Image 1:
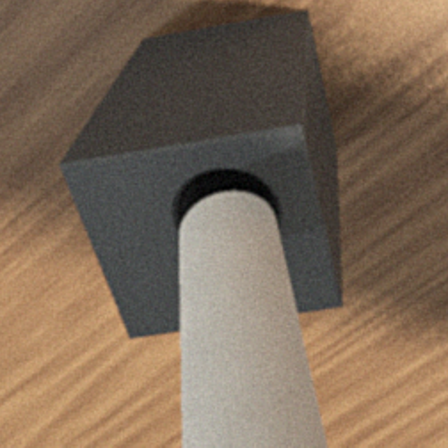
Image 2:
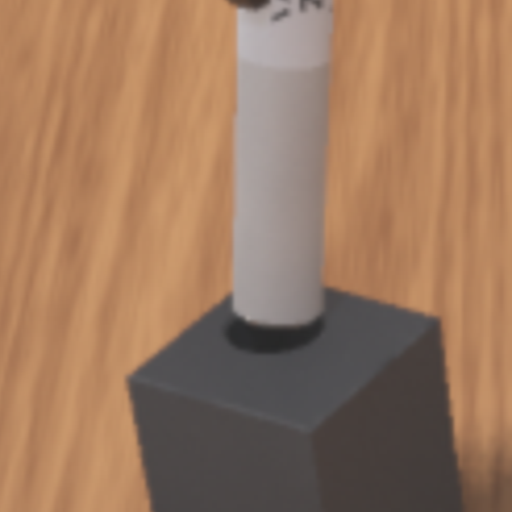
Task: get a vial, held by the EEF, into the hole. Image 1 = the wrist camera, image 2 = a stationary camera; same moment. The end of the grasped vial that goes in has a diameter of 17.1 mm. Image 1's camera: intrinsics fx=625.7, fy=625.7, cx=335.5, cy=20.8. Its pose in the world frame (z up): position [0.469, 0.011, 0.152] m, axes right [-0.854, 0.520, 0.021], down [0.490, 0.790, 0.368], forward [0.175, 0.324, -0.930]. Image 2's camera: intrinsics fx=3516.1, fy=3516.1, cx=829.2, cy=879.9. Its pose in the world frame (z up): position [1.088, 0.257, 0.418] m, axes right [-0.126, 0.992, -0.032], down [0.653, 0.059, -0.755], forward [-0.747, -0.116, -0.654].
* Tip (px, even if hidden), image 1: (228, 228)
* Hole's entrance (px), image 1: (227, 213)
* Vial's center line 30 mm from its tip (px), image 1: (245, 372)
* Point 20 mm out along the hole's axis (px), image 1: (208, 298)
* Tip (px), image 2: (277, 311)
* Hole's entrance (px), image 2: (274, 325)
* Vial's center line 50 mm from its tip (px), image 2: (284, 60)
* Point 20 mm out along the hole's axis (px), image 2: (260, 234)
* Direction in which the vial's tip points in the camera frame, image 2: [-0.11, 0.85, 0.52]
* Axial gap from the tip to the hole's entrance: 3.1 mm
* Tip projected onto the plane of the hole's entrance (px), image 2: (279, 325)
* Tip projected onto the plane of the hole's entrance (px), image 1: (230, 216)
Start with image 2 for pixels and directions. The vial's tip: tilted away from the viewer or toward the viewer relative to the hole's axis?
Toward
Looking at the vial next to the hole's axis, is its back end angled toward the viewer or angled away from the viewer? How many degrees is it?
Away, 8 degrees
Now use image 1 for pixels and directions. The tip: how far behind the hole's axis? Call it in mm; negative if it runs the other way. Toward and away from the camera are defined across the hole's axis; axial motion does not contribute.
+0.5
